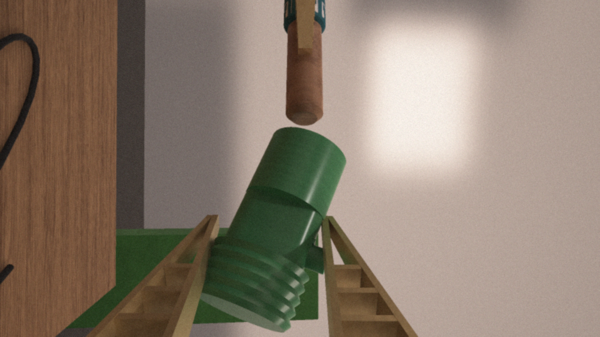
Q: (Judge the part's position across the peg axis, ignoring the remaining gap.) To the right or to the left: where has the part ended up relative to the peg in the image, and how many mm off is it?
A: To the right, 1 mm
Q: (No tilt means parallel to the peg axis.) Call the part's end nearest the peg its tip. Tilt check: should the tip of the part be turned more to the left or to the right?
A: left
